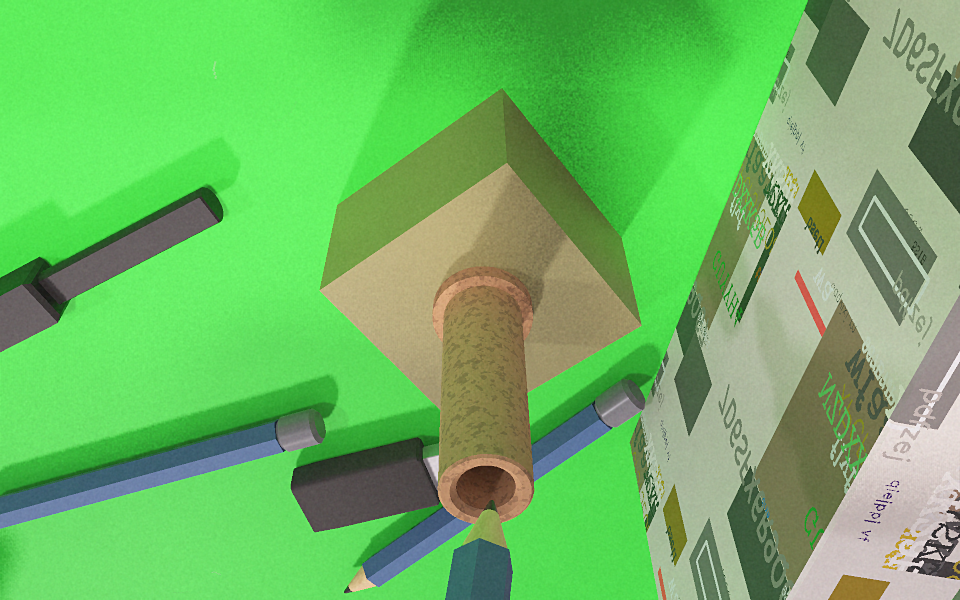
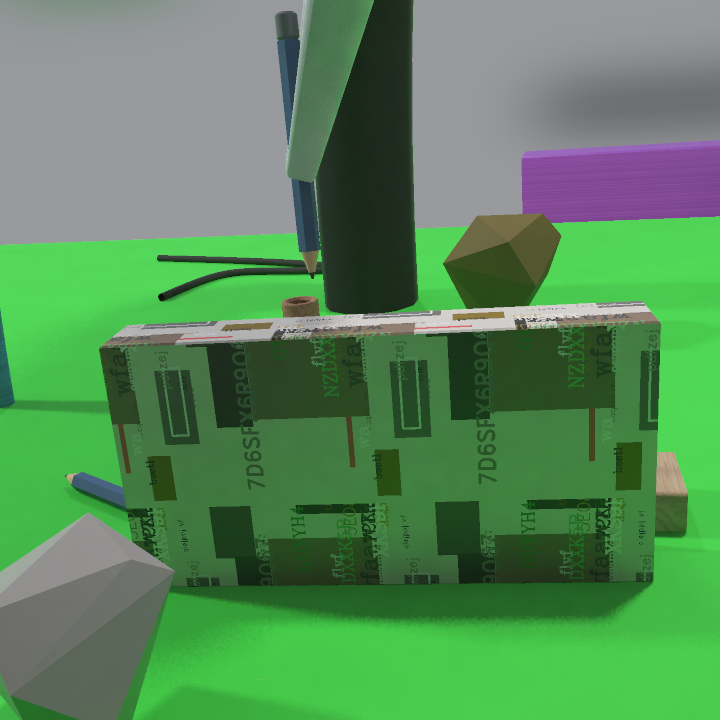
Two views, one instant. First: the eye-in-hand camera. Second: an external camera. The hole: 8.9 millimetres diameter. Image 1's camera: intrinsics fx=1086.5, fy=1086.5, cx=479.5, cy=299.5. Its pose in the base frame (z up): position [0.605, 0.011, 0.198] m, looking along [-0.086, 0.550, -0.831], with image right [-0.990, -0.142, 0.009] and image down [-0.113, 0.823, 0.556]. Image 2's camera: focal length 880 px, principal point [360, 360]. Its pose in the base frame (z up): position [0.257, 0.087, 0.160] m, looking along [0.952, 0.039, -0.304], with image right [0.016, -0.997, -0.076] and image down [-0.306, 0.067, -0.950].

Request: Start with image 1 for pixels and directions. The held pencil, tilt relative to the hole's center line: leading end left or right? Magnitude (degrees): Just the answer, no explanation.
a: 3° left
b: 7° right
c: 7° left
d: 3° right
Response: b

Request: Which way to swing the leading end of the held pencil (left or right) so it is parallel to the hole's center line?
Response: Left

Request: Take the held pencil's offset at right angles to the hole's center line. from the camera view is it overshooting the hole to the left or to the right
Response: to the right

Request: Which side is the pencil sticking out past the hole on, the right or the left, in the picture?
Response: right

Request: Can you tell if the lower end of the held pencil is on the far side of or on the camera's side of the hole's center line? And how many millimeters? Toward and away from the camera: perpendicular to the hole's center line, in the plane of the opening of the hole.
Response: 5.7 mm to the camera's side

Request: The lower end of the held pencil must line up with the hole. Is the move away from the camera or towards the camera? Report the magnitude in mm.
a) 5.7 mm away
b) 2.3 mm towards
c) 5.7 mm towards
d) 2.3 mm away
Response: a
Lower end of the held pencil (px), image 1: [491, 502]
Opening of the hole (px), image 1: [486, 492]
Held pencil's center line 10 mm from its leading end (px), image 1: [484, 556]
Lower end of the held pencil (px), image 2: [312, 279]
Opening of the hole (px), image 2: [299, 300]
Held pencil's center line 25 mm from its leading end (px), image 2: [305, 213]
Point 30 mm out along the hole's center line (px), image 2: [292, 222]
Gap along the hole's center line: 7.9 mm
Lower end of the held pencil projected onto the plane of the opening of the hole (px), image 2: [314, 299]
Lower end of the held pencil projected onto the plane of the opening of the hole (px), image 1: [491, 463]
